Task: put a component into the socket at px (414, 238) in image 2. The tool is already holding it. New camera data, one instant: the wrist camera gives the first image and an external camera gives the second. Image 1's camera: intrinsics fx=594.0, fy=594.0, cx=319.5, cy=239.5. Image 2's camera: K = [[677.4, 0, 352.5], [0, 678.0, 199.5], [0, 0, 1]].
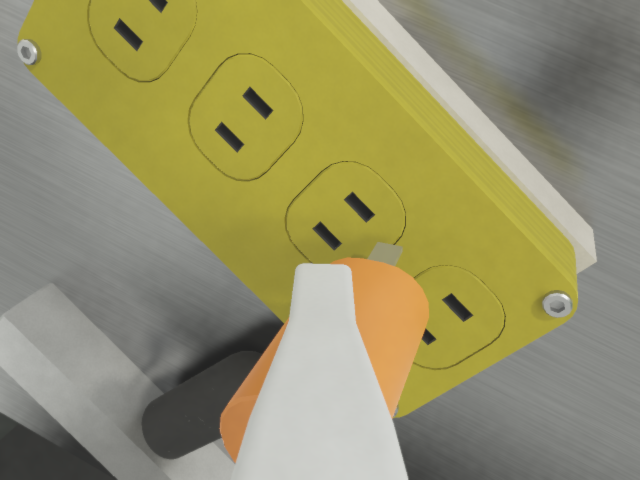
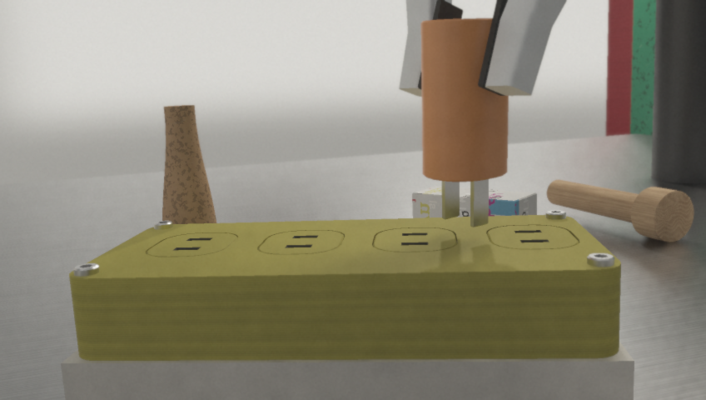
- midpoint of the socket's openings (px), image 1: (342, 222)
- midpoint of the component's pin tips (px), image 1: (388, 268)
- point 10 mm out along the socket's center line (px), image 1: (330, 238)
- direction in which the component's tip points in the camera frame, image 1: [0.36, -0.46, 0.81]
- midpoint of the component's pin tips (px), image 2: (464, 221)
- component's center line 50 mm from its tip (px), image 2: (465, 59)
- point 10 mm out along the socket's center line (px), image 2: (413, 207)
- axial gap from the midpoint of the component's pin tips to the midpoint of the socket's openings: 5 mm
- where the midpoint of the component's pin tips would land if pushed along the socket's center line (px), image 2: (464, 235)
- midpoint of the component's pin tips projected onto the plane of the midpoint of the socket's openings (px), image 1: (392, 259)
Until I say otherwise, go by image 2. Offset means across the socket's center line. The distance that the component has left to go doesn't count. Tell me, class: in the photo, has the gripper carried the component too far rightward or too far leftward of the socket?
It has carried it too far rightward.
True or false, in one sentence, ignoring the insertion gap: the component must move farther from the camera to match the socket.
False, it must not move farther from the camera.
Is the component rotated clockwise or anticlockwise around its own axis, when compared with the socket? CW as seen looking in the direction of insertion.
anticlockwise
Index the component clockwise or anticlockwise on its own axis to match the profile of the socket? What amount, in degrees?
clockwise, 40°
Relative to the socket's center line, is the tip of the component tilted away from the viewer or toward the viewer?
away
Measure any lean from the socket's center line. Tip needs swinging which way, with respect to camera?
Toward the camera.
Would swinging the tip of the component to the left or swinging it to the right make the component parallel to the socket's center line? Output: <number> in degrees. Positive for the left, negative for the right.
-1
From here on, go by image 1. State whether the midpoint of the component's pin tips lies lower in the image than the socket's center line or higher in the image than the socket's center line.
lower
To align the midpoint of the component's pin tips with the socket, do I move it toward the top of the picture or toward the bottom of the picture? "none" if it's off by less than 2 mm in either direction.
up
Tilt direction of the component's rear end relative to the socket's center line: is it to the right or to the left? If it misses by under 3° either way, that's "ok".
ok
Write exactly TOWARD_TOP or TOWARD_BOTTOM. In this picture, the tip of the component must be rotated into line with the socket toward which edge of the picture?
TOWARD_BOTTOM
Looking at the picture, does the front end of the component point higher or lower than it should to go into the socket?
higher
